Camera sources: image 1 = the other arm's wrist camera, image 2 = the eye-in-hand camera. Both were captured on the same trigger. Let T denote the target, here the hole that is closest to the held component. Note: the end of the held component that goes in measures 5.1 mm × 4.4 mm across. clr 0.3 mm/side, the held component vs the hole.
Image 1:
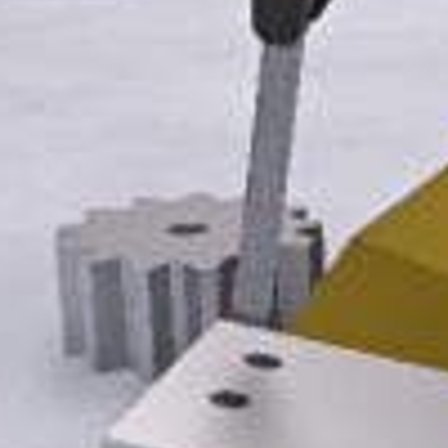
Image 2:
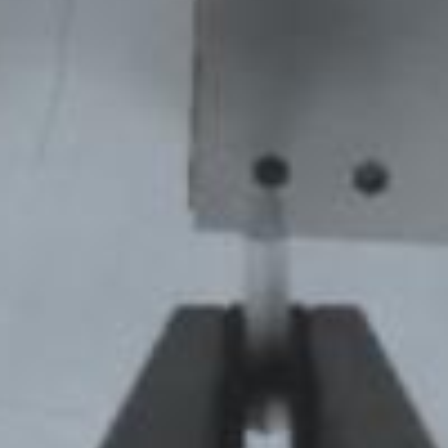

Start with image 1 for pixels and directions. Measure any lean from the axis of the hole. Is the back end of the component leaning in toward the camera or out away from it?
toward

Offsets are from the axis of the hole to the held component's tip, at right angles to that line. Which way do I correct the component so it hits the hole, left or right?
right

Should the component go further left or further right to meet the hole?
right

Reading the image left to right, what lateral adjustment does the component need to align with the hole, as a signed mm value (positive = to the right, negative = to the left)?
+2.3 mm
